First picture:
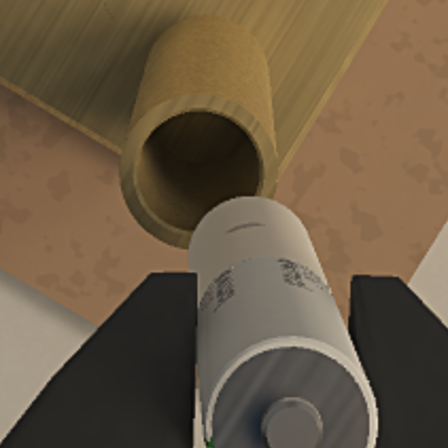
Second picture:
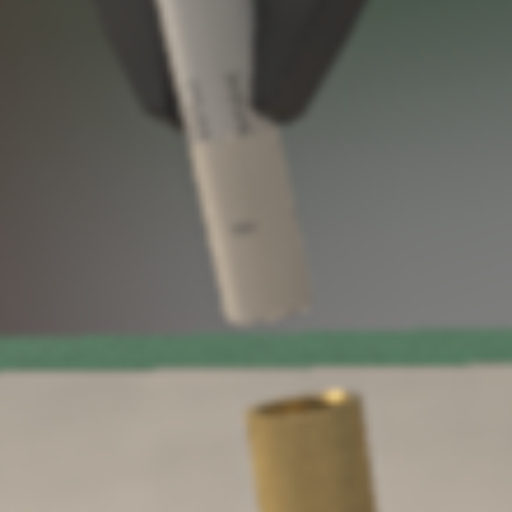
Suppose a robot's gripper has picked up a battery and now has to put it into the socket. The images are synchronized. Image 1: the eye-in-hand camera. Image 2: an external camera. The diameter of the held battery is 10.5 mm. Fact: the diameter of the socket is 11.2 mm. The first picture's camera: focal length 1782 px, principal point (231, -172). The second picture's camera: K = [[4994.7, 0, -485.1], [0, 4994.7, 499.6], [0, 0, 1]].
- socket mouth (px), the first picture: (198, 172)
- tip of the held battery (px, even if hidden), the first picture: (250, 257)
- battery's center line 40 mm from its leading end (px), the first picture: (285, 405)
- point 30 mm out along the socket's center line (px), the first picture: (189, 272)
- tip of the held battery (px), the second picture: (271, 311)
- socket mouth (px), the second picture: (303, 404)
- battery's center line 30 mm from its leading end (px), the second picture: (220, 72)
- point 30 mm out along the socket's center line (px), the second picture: (269, 160)
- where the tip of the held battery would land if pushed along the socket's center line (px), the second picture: (283, 398)
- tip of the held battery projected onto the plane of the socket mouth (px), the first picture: (249, 222)
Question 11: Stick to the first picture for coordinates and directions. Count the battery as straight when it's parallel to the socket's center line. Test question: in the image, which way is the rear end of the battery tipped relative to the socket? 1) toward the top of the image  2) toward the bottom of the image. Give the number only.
1
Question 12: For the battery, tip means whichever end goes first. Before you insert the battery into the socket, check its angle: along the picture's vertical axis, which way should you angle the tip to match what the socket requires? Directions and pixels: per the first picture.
Up
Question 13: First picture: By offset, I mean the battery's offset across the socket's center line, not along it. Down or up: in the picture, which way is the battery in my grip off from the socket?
down
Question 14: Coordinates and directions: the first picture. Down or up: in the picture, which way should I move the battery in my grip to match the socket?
up
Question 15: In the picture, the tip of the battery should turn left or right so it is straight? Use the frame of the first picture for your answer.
right
